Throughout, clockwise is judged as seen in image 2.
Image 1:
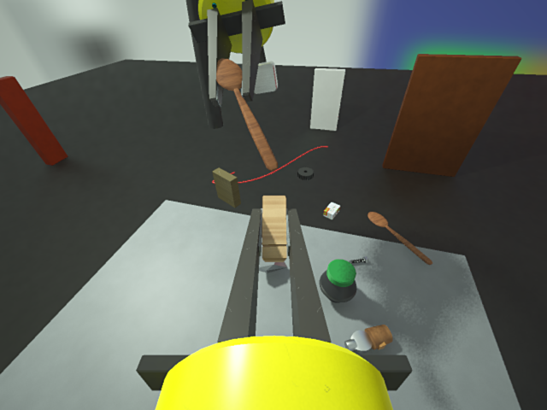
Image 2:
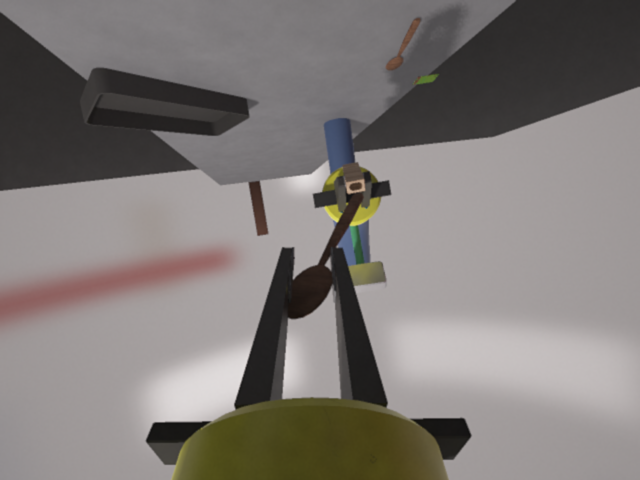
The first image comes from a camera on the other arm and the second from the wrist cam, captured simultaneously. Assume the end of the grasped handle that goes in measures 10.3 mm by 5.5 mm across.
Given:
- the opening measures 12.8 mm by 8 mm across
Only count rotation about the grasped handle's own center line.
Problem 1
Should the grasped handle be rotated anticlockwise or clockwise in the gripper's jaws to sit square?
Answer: clockwise

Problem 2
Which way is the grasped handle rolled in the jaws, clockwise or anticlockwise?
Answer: anticlockwise
